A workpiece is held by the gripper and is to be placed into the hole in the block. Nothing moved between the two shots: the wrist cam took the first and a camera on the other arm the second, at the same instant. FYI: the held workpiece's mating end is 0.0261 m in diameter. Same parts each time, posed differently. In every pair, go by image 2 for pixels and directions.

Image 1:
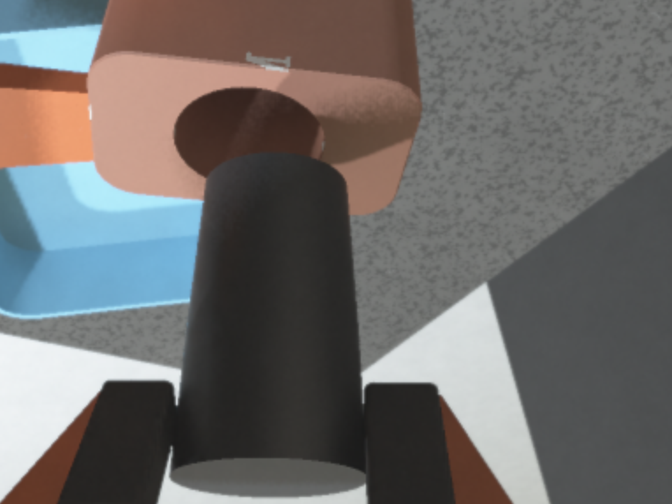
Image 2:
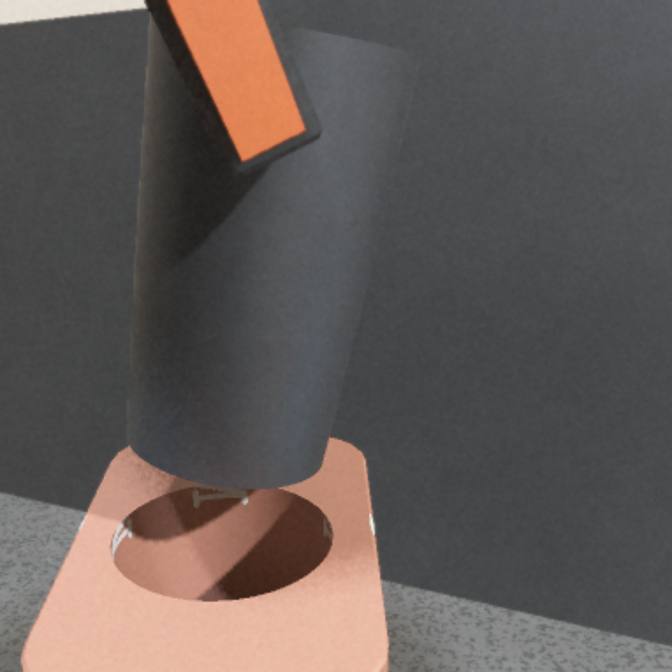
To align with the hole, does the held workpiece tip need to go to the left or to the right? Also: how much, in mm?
Left, 1 mm
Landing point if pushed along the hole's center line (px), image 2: (229,512)
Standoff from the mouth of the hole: 10 mm

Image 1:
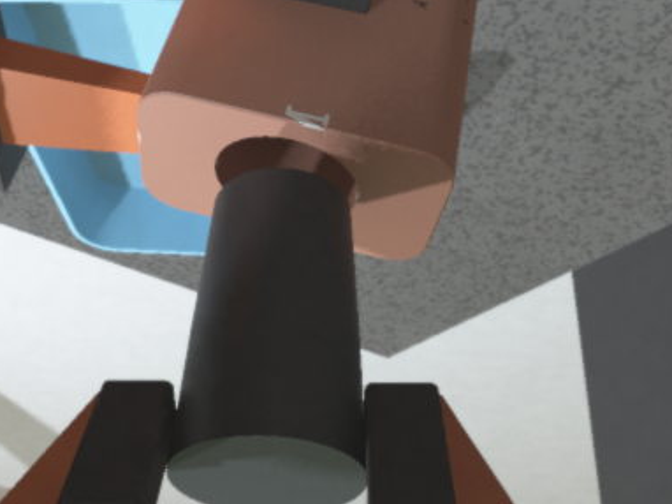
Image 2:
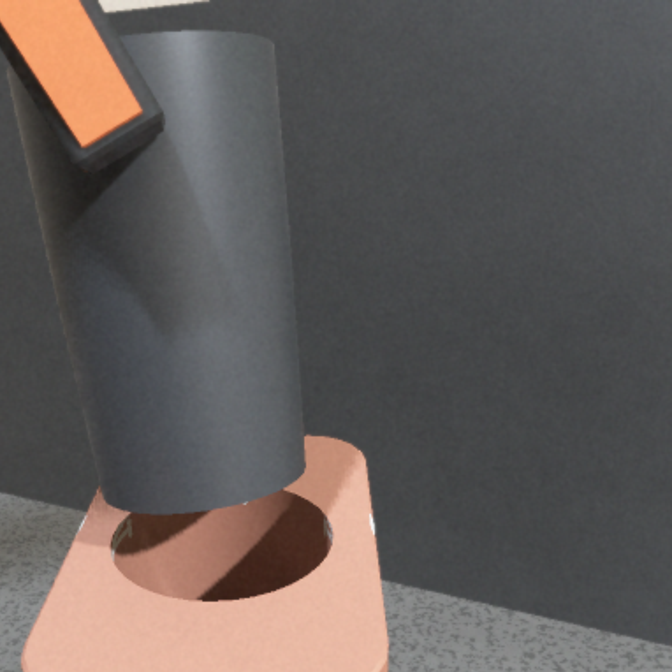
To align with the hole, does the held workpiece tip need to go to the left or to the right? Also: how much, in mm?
Right, 2 mm
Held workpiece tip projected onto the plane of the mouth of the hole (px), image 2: (208,531)
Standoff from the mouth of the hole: 7 mm

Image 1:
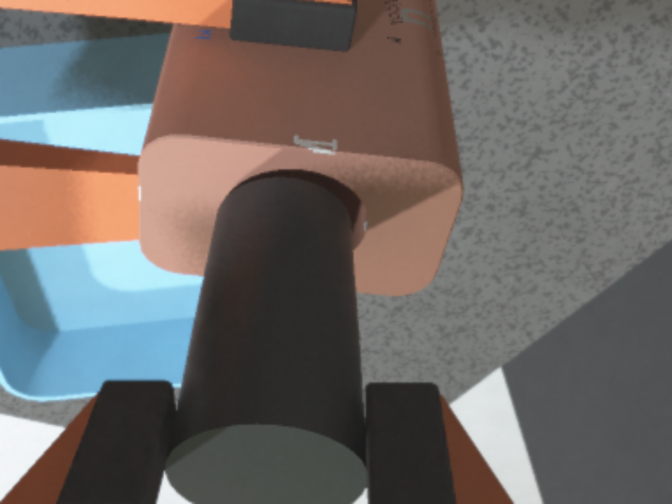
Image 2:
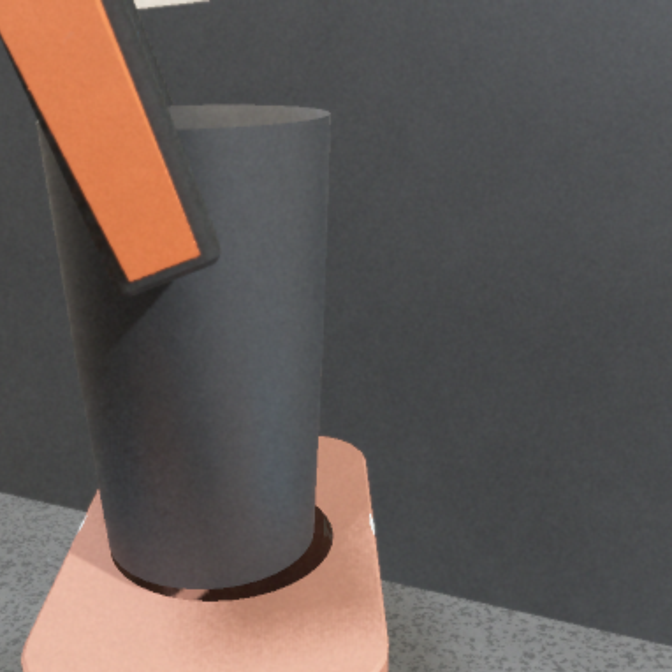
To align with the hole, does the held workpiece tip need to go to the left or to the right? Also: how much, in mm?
Right, 1 mm
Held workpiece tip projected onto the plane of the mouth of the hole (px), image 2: (213,543)
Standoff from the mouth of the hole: 2 mm

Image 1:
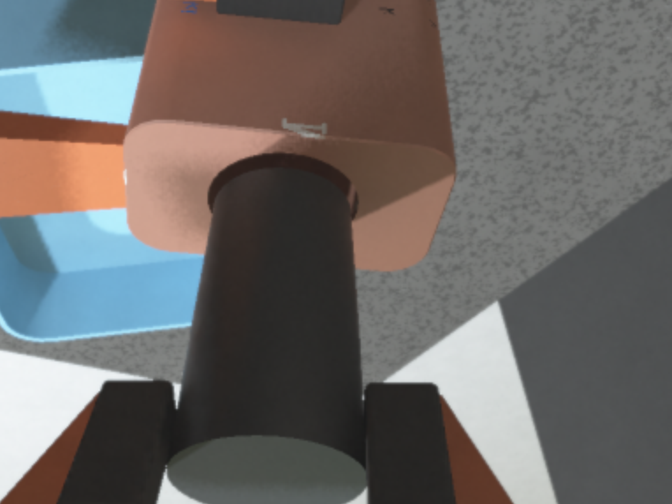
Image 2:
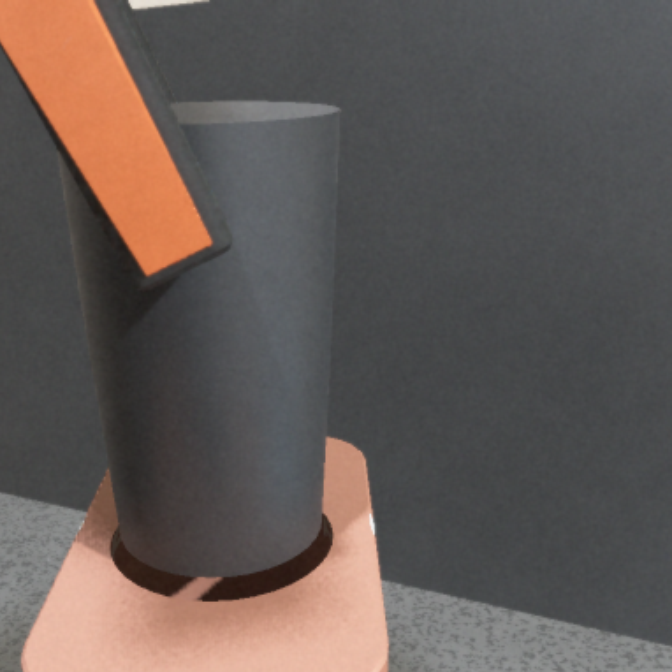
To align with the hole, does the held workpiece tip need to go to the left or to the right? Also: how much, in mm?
0 mm
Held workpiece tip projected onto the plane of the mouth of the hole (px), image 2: (222,535)
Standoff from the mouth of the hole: 2 mm

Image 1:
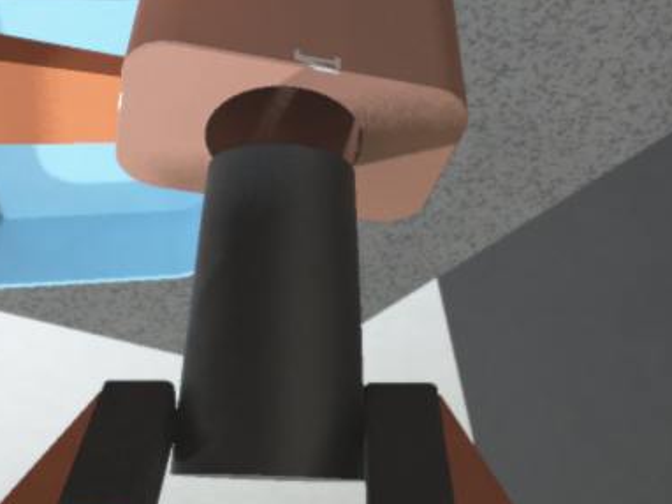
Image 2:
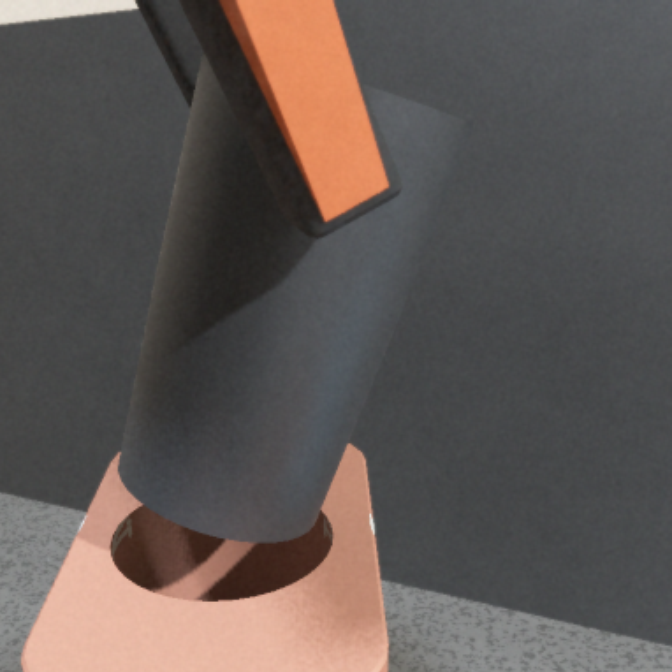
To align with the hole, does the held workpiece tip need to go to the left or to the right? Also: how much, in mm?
0 mm
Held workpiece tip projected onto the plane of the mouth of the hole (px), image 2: (222,535)
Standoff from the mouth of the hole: 7 mm

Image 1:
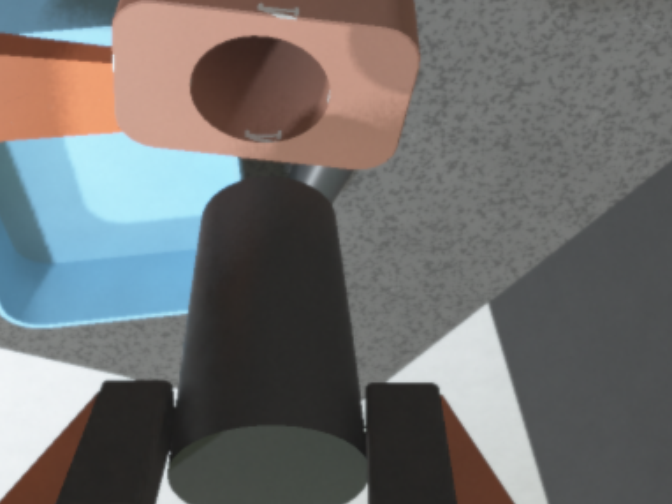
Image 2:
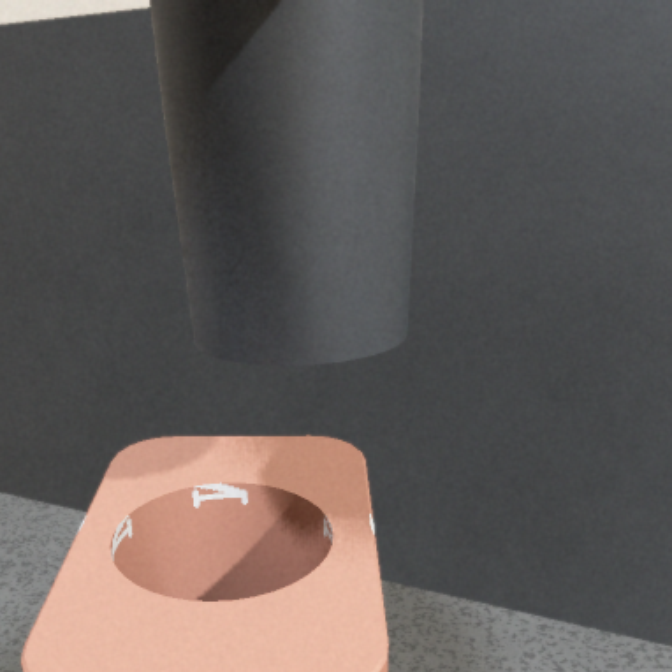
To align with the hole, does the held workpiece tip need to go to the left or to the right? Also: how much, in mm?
Left, 10 mm
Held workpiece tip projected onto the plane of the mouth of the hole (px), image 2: (303,517)
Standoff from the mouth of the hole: 24 mm
